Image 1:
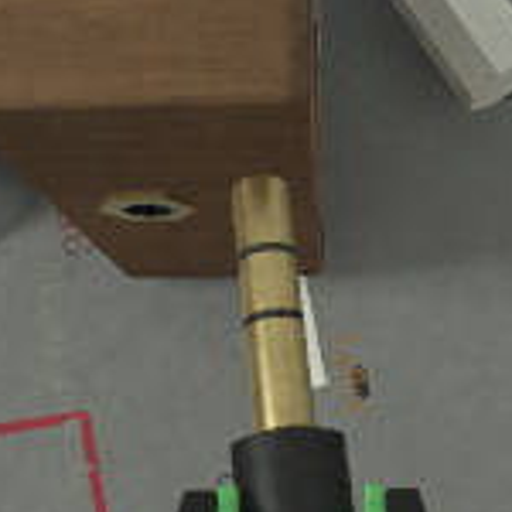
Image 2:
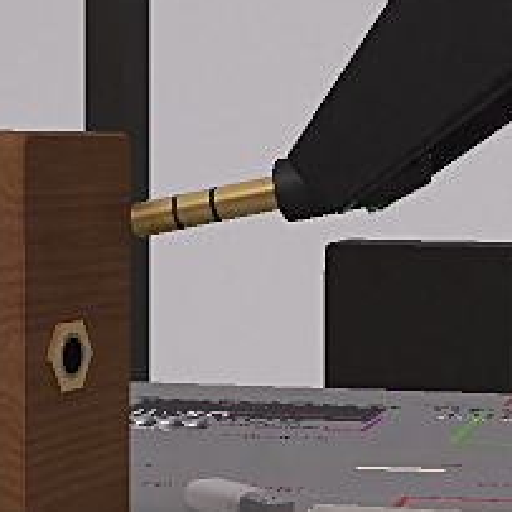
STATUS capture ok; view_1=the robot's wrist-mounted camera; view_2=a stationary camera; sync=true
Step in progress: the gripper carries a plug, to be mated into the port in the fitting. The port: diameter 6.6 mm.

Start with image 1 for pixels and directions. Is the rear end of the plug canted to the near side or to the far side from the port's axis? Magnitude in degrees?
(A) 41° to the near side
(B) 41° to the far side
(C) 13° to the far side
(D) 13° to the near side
D

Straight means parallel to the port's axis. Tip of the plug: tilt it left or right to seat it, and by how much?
Right by 4°

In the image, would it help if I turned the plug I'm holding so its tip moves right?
Yes

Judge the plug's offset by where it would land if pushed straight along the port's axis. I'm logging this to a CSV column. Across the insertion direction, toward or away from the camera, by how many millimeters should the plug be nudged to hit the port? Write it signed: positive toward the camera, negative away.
-25

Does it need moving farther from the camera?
Yes.

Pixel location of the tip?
(259, 181)

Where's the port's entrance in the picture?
(147, 210)

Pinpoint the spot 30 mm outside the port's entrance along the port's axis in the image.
(143, 432)

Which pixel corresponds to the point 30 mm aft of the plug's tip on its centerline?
(287, 442)

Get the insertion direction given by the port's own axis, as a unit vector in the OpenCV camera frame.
[-0.01, -0.95, 0.31]

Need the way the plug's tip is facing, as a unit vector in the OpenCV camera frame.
[-0.11, -0.86, 0.50]

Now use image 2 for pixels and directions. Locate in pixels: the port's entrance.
(72, 356)

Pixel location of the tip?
(133, 221)

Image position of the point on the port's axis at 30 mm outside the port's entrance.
(224, 364)

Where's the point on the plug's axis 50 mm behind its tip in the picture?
(388, 169)

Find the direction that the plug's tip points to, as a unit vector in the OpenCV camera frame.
[-0.96, 0.18, 0.23]

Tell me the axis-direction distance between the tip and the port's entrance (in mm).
3 mm

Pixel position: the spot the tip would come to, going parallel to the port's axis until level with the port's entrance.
(120, 220)

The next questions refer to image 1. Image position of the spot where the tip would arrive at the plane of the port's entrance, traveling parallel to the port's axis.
(259, 158)
